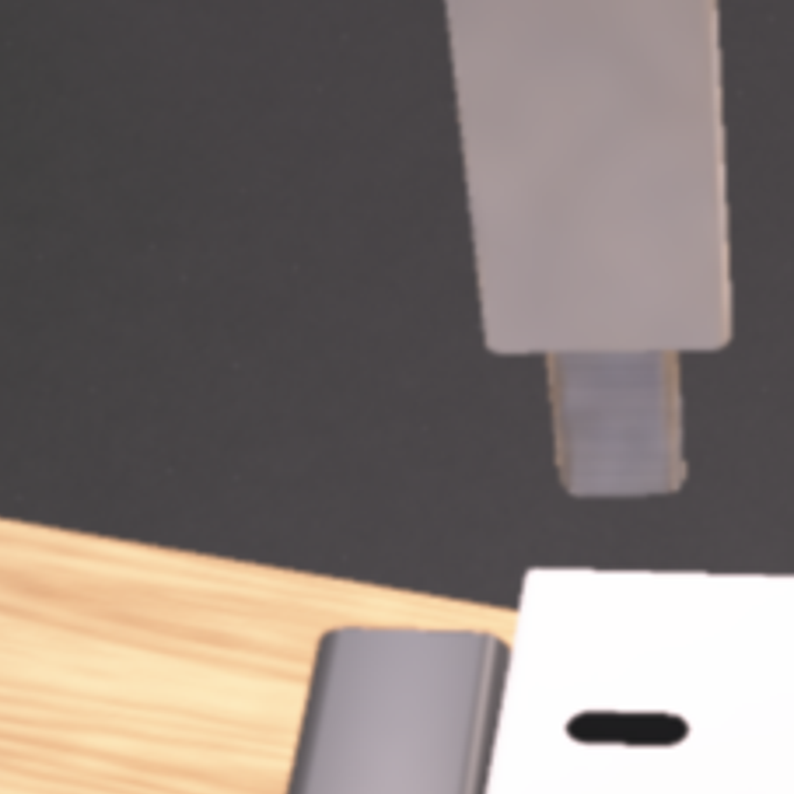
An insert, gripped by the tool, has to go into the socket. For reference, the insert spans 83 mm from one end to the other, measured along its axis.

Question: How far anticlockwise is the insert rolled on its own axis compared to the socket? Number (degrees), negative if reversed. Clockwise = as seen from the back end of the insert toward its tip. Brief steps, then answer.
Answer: Across its tip, its midline runs from [561, 482] to [683, 481]
Matched to the socket, that would run from [561, 481] to [683, 482]
So it's rolled about 2° anticlockwise
Final answer: 2

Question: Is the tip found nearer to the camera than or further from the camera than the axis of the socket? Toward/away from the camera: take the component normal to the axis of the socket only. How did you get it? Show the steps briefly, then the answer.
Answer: Tip at [622, 481], socket at [627, 728]
Gap along the axis ≈ 16.4 mm
Pushed straight in, it lands at [632, 706]
Its miss has a component of 22.0 px further from the camera
Scale that way ≈ 11.16 px/mm
Offset = 22.0 / 11.16 = 2.0 mm
Final answer: Further

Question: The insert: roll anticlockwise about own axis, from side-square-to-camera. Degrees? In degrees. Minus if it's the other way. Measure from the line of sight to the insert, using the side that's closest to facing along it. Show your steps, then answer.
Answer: Across its tip, its midline runs from [561, 482] to [683, 481]
Square to the camera, that would run from [561, 486] to [683, 477]
So it's rolled about 5° clockwise
Final answer: -5

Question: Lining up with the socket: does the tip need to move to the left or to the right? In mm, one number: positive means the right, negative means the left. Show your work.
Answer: Tip at [622, 481], socket at [627, 728]
Gap along the axis ≈ 16.4 mm
Pushed straight in, it lands at [632, 706]
Its miss has a component of 5.5 px to the right
Scale that way ≈ 16.65 px/mm
Offset = 5.5 / 16.65 = 0.3 mm
Final answer: -0.3
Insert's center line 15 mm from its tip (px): [602, 229]
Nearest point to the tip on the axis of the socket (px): [617, 503]
